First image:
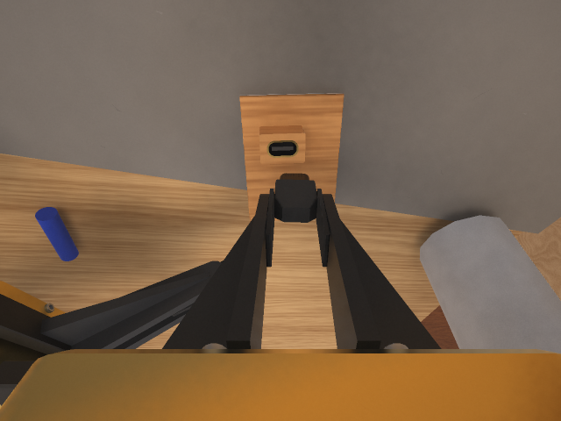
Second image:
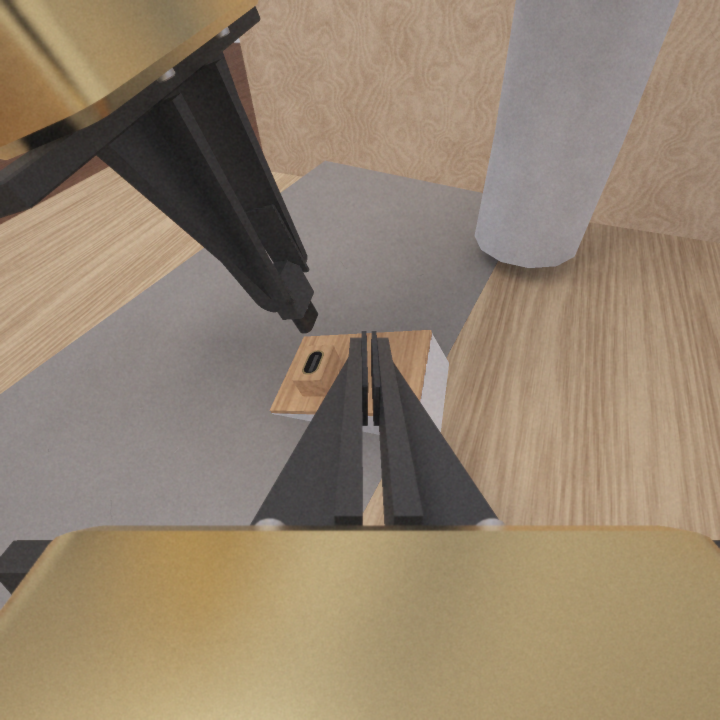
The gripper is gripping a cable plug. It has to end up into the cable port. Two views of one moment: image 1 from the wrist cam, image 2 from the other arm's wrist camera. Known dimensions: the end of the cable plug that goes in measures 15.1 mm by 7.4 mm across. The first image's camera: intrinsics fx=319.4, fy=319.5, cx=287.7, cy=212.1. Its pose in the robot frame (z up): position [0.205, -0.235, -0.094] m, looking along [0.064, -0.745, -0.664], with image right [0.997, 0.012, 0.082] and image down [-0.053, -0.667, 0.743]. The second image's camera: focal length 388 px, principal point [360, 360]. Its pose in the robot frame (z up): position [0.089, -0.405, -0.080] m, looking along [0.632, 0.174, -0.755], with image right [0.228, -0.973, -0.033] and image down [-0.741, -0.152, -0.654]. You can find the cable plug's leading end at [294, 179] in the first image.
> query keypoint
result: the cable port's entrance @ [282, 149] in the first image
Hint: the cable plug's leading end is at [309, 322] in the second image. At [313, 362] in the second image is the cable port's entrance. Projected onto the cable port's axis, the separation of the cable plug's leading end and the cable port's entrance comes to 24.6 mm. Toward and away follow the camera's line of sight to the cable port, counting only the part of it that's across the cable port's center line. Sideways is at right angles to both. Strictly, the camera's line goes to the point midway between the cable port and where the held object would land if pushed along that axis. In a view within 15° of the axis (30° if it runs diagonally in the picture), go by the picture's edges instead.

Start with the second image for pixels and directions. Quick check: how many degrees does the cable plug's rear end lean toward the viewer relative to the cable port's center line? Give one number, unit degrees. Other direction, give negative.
+3
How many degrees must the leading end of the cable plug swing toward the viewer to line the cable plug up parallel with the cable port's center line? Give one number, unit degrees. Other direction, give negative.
+3
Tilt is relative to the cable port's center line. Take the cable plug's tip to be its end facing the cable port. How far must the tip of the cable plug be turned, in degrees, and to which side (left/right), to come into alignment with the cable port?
4 degrees, left
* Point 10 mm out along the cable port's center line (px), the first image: [284, 156]
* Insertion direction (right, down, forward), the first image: [-0.08, -0.54, 0.84]
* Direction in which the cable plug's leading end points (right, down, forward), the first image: [0.00, -0.52, 0.85]
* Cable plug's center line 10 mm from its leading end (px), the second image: [300, 308]
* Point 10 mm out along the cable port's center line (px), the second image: [305, 349]
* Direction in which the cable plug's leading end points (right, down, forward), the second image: [0.33, 0.61, 0.72]
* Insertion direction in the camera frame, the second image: [0.29, 0.67, 0.68]
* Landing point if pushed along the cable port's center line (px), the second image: [326, 356]
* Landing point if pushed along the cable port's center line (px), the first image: [290, 160]
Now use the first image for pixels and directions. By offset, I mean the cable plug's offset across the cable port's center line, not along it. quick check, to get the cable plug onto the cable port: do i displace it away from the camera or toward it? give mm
toward the camera, 7 mm
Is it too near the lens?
No
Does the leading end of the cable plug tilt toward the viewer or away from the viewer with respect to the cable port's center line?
Away
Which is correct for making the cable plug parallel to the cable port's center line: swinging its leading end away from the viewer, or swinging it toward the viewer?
Toward
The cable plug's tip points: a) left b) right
b
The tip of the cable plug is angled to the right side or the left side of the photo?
It is angled to the right side.
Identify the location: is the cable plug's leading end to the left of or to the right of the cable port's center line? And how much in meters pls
Right, 0.003 m
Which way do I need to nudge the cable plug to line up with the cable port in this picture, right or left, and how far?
Left, 3 mm
